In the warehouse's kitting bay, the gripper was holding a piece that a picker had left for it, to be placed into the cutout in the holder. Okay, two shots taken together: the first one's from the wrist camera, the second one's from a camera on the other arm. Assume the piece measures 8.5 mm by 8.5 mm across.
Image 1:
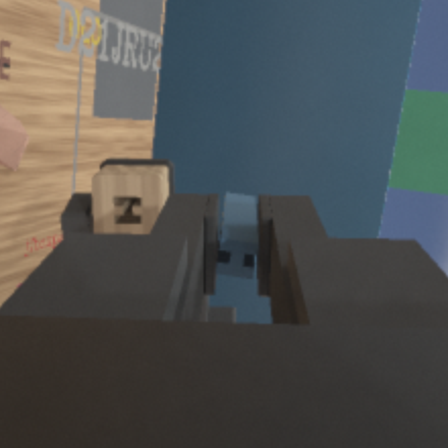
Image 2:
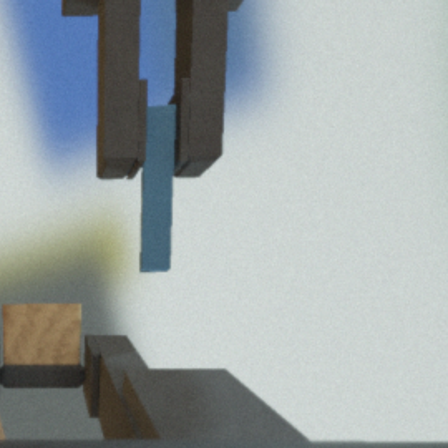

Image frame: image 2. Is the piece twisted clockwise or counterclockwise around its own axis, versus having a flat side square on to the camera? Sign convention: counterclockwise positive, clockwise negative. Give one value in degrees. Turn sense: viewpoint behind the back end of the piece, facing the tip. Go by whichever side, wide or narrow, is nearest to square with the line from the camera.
+6
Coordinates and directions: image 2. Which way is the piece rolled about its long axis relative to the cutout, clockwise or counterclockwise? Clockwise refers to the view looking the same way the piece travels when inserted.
Clockwise
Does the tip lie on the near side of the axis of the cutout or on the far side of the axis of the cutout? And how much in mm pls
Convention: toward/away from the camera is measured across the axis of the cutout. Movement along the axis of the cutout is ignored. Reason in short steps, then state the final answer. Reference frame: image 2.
Image 2: tip at (154, 271), cutout at (41, 305)
Image 1: tip at (238, 208), cutout at (127, 210)
Let g be the gap along the axis, d the offset away from image 2's camera, and s the offset to the right in image 2
s ≈ 34.1 mm
In image 2 it looks 10.1 mm out along the axis: 1.0 g - 0.05 d + 0.01 s = 10.1
In image 1 it looks -19.1 mm out along the axis: 0.3 g - 0.84 d - 0.45 s = -19.1
Solving: g = 10.2 mm, d = 8.1 mm
=> Far side, 8.1 mm
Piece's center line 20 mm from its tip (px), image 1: (237, 227)
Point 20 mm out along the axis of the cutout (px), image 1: (115, 228)
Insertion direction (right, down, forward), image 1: [0.09, -0.33, 0.94]
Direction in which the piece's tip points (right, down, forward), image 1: [0.09, -0.33, 0.94]
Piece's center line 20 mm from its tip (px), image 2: (156, 203)
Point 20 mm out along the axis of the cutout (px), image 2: (40, 237)
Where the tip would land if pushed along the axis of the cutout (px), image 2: (153, 305)
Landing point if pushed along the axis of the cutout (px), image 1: (238, 200)
